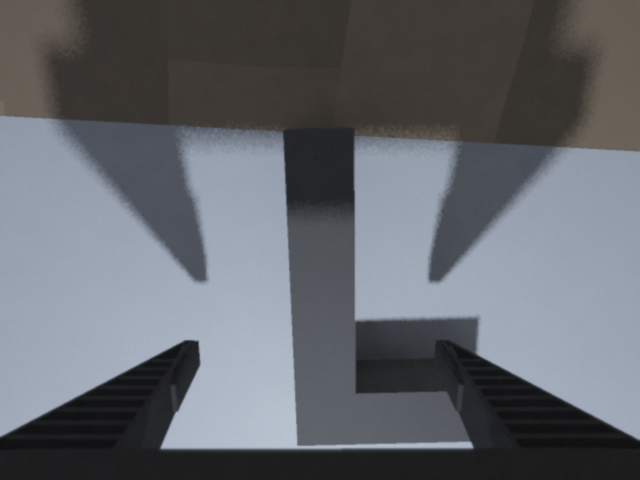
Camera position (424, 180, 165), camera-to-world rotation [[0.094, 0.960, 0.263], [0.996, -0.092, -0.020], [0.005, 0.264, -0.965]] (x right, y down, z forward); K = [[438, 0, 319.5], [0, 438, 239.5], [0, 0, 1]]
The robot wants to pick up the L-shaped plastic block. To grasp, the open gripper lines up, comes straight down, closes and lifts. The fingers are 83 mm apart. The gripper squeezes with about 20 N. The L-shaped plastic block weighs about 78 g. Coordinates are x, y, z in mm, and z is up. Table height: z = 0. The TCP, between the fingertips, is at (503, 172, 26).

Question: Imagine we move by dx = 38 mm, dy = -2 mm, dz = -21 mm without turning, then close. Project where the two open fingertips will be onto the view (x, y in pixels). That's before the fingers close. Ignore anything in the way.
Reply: (224, 408) and (420, 408)

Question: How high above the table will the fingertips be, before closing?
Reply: 5 mm

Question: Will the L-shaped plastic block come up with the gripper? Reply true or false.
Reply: false

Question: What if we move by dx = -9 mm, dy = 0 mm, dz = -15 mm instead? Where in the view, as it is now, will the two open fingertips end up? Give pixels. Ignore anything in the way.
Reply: (205, 310) and (423, 310)

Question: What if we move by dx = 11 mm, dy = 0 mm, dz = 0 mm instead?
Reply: (206, 379) and (436, 379)

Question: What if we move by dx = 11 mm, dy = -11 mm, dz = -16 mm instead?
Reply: (187, 358) and (396, 358)

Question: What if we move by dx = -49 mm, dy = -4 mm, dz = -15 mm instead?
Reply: (177, 210) and (409, 211)

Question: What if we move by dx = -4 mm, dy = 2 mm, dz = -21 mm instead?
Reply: (216, 314) and (424, 314)

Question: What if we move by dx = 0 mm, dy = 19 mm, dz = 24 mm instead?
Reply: (242, 387) and (519, 387)
